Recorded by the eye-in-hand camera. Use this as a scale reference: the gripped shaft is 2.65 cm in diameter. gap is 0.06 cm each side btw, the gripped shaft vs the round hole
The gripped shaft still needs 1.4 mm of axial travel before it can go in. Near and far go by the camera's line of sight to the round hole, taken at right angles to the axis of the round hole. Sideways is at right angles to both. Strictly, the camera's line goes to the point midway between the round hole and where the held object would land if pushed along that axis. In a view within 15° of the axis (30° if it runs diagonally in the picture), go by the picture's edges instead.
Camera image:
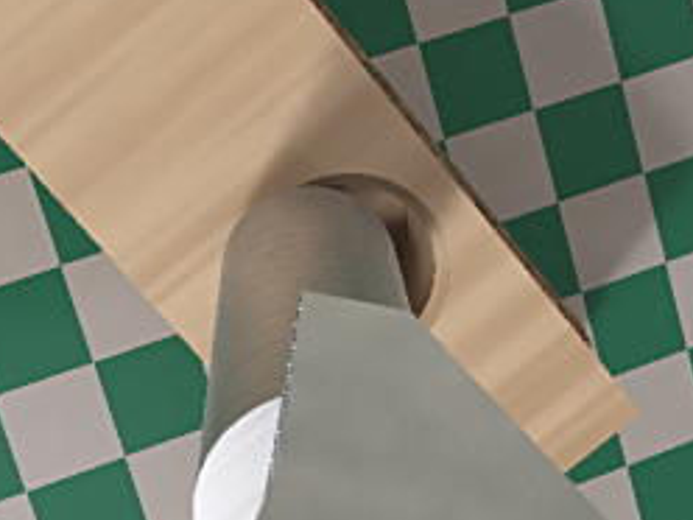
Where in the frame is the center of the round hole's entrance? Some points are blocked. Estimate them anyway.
[348, 275]
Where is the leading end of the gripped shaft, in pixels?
[309, 270]
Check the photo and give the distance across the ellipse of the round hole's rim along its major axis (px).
181 px
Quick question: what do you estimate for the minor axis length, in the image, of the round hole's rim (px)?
172 px
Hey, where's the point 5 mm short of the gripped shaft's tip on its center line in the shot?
[310, 281]
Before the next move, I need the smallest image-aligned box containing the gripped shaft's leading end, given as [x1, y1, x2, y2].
[222, 186, 396, 351]
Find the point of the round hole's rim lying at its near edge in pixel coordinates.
[315, 193]
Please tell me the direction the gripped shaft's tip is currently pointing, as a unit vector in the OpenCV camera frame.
[-0.04, -0.30, 0.95]
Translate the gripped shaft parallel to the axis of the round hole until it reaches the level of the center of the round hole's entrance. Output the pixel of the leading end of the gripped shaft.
[308, 268]
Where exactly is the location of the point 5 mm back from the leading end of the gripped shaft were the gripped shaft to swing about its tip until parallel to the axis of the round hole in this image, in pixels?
[312, 279]
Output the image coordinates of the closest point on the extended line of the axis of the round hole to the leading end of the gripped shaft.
[349, 277]
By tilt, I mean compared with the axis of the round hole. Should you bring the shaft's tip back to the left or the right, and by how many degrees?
The left, 5.0°
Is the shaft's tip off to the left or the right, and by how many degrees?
The right, 5.0°
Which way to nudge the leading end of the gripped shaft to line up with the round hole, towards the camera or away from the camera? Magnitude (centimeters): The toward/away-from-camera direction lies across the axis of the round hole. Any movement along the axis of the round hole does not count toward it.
Away, 0.3 cm
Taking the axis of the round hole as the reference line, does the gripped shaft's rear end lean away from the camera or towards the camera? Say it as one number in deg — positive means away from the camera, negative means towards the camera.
+1.8
